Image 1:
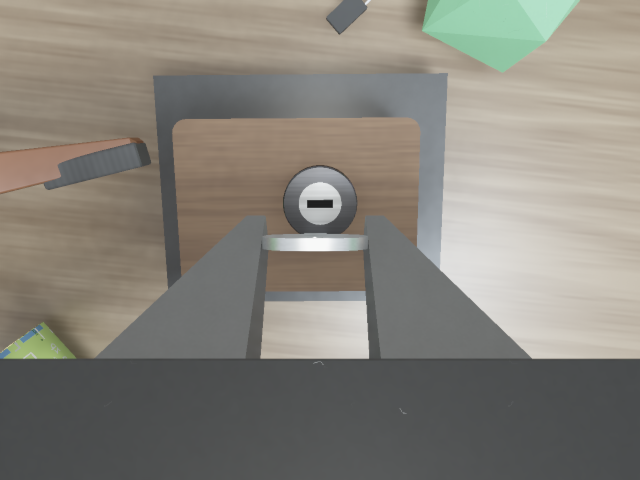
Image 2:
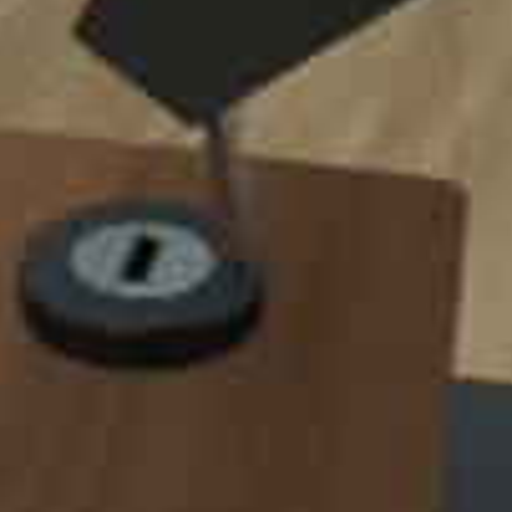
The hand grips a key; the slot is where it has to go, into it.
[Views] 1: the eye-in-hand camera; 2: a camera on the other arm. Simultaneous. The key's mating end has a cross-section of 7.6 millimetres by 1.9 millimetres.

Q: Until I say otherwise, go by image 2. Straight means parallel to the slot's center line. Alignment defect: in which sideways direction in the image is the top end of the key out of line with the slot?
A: Left

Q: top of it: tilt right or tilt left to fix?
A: right

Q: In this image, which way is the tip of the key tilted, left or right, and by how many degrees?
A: Right, 10 degrees

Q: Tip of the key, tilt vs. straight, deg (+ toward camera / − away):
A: 2°

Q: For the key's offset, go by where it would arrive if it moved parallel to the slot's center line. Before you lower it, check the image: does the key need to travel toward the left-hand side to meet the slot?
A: Yes

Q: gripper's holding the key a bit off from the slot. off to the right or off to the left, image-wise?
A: to the right

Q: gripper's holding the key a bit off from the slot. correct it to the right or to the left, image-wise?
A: to the left

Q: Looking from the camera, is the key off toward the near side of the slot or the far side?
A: Near side

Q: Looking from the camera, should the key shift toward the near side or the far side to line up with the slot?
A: Far side
